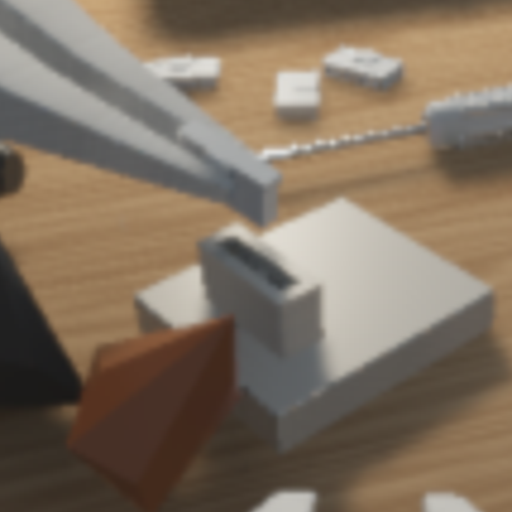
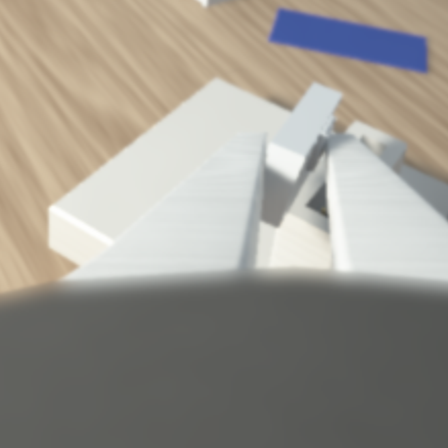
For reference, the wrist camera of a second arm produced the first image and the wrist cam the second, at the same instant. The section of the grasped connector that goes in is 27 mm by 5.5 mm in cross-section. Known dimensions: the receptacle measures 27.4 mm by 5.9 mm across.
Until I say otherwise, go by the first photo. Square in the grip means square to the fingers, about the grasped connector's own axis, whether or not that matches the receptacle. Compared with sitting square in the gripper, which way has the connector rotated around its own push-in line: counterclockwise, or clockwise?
It has rotated clockwise, by 15.7 degrees.
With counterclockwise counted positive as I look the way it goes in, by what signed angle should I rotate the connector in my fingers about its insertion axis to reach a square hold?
15.7°
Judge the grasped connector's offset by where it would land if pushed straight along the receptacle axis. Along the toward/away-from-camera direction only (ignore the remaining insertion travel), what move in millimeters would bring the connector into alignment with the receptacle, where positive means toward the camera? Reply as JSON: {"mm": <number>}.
{"mm": 18.4}
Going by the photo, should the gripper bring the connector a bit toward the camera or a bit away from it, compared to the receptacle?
A bit toward the camera, 18.4 mm.
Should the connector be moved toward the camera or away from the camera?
toward the camera
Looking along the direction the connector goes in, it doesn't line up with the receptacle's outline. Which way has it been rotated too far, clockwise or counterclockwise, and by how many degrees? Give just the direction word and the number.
counterclockwise 10.7
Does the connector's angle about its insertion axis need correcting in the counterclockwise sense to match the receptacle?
No.
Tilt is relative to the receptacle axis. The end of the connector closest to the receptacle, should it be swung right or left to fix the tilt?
It should be swung right.
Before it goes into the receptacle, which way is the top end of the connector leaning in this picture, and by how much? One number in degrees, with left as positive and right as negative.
-4.2°
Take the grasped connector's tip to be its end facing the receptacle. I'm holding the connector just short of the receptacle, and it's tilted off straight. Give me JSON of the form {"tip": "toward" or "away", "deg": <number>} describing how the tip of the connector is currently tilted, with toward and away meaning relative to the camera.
{"tip": "away", "deg": 11.8}
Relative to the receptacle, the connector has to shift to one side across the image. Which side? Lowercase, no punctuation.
right
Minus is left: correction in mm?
5.1 mm
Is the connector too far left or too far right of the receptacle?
left
